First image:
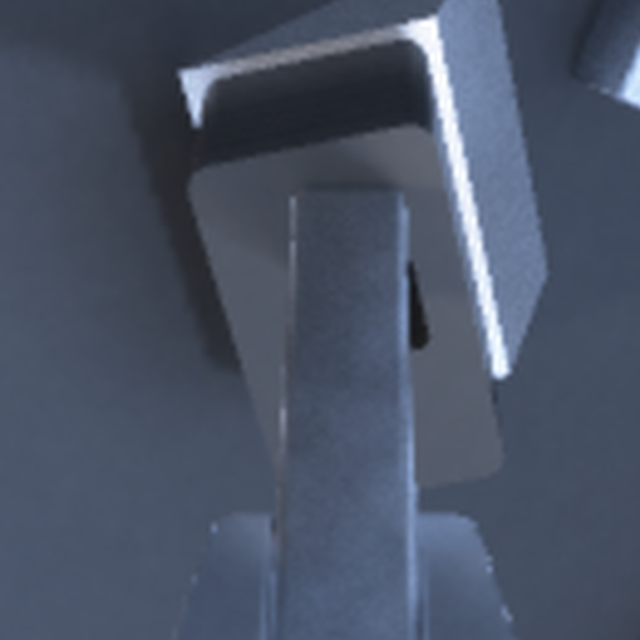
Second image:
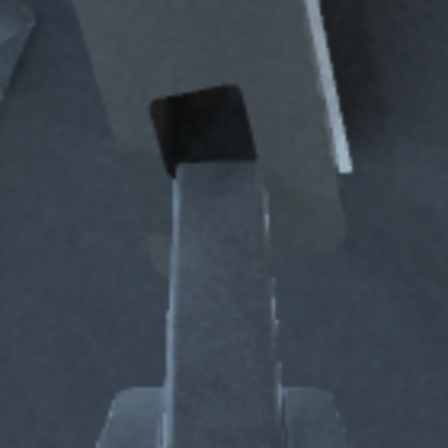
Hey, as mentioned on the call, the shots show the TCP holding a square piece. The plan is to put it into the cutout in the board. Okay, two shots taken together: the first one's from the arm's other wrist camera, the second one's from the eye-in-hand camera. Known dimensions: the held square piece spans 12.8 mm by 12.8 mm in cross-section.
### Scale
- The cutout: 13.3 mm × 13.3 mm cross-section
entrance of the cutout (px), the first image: [368, 312]
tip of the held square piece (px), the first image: [349, 235]
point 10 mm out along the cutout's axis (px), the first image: [369, 357]
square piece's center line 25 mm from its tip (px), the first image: [347, 363]
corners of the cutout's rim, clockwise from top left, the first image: [302, 276], [410, 255], [432, 347], [327, 366]
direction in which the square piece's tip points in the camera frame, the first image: [0.01, -0.62, 0.79]
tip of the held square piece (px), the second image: [220, 202]
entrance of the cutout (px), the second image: [203, 132]
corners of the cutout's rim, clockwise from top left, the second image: [146, 100], [239, 81], [259, 164], [169, 181]
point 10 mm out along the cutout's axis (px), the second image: [202, 167]
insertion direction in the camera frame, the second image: [0.00, -0.56, 0.83]
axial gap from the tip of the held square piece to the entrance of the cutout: 1 mm
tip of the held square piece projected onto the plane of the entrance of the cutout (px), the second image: [220, 200]
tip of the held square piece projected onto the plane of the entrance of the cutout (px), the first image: [349, 232]
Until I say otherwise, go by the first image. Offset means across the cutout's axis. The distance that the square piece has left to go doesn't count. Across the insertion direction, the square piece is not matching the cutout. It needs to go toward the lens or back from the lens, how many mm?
Back from the lens, 11 mm.
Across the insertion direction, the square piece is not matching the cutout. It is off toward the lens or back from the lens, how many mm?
Toward the lens, 11 mm.
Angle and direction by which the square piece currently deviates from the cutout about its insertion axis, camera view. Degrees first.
13° clockwise
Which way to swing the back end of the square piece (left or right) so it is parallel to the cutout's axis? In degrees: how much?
1° right
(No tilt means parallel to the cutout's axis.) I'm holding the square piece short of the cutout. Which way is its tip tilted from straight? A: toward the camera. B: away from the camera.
A
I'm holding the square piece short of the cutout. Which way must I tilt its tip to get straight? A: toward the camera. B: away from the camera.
B
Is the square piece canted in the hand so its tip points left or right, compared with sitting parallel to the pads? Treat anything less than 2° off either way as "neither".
neither
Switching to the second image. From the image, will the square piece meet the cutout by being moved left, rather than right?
Yes
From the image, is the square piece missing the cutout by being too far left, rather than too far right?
No
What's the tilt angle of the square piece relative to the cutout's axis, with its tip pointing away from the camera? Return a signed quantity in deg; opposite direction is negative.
+4
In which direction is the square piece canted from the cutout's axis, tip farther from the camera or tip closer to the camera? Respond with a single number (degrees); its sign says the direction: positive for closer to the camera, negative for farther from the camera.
-4
